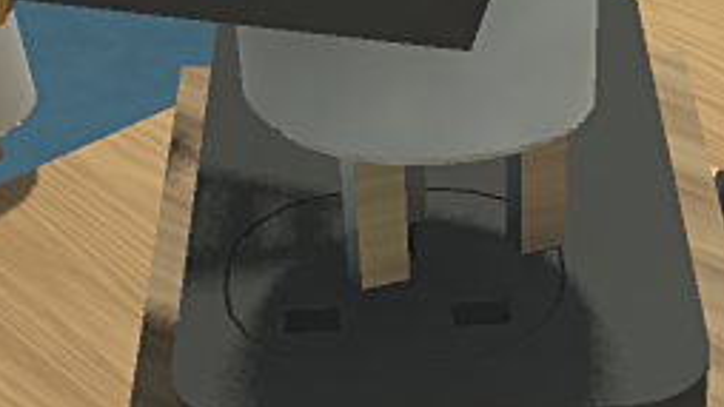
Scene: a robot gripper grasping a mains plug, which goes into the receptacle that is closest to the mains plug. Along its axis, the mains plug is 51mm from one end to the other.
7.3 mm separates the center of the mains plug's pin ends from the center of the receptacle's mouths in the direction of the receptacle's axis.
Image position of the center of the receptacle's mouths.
[395, 271]
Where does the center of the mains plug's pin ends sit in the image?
[425, 236]
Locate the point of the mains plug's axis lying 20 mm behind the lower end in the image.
[419, 79]
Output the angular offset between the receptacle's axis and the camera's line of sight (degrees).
55°
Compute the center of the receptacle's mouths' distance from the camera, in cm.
22.9 cm
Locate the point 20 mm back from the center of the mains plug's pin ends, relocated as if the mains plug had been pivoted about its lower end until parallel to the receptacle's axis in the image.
[413, 92]
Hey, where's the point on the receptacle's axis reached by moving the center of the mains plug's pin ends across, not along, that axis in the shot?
[390, 223]
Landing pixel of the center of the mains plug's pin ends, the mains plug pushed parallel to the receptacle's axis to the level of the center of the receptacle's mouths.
[429, 284]
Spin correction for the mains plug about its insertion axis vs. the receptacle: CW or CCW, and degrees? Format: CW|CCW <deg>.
CW 26
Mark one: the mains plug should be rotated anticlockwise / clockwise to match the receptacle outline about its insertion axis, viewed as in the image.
clockwise
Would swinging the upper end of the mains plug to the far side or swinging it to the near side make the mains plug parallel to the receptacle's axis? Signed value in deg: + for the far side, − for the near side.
-10
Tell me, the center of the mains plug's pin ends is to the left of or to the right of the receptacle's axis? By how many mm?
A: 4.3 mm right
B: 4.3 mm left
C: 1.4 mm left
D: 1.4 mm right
A
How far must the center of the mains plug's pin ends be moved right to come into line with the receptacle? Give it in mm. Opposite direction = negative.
-4.3
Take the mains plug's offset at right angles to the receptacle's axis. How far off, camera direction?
3.3 mm too close to the camera.
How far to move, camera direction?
3.3 mm away from the camera.
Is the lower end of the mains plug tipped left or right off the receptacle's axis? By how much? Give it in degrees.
left, 3°
